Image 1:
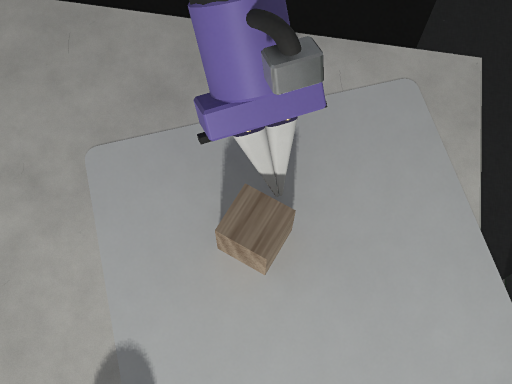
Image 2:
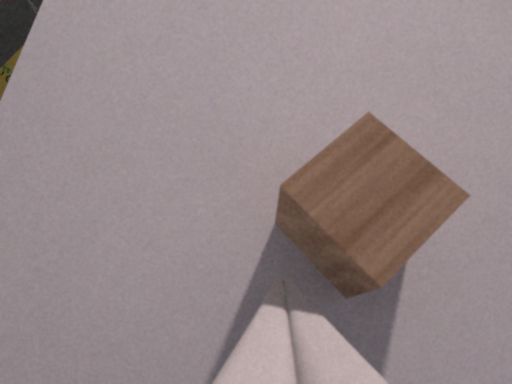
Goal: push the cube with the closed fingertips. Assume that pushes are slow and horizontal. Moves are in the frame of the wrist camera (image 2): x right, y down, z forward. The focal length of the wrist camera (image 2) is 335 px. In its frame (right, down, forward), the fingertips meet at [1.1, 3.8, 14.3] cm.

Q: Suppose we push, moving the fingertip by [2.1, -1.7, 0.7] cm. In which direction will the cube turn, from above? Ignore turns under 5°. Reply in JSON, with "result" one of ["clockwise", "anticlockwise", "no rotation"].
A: {"result": "no rotation"}

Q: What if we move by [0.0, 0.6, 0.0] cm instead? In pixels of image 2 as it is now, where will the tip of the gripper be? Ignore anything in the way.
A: [283, 295]

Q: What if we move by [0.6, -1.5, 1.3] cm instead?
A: [293, 242]

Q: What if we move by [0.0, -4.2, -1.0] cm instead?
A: [285, 181]

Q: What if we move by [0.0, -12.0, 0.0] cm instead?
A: [283, 0]
